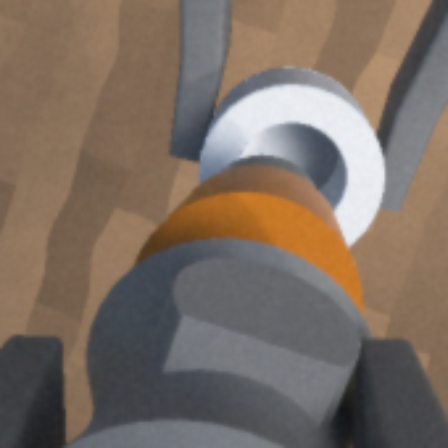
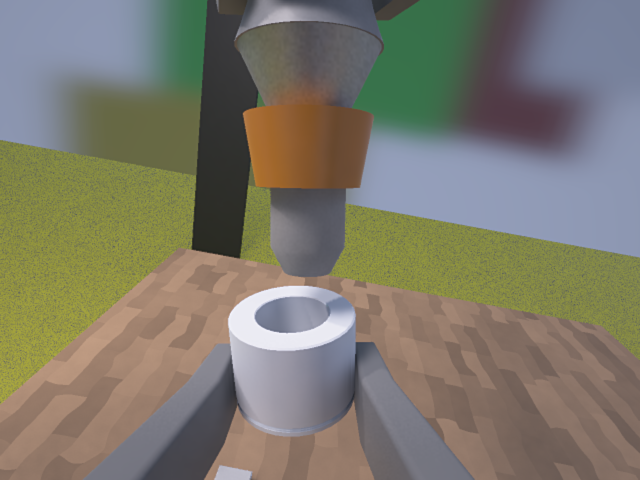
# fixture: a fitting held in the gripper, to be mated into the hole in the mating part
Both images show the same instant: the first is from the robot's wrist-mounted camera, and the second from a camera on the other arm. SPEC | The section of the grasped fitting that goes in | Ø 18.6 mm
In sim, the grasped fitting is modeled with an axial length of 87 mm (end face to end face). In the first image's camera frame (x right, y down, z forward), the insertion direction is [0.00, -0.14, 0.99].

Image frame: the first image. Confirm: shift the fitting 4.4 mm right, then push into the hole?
Not yet. Tilt the fitting's back end 4 degrees right and 9 degrees up in the image, pivoting on its tip. Then make that move, and slide it straight in.
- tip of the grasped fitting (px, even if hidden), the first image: (266, 192)
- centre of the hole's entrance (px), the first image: (291, 177)
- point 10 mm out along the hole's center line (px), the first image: (292, 190)
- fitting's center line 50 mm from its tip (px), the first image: (233, 357)
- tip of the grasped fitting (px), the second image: (307, 271)
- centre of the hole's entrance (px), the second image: (292, 312)
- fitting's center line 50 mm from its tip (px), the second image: (309, 64)
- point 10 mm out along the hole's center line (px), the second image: (290, 277)
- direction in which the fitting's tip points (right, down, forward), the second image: [-0.01, 0.99, 0.16]
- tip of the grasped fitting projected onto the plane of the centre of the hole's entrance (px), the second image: (308, 309)
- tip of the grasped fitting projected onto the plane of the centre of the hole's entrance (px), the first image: (266, 177)
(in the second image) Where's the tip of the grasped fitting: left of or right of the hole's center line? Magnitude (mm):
right, 4.3 mm
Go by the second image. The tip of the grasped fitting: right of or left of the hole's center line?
right
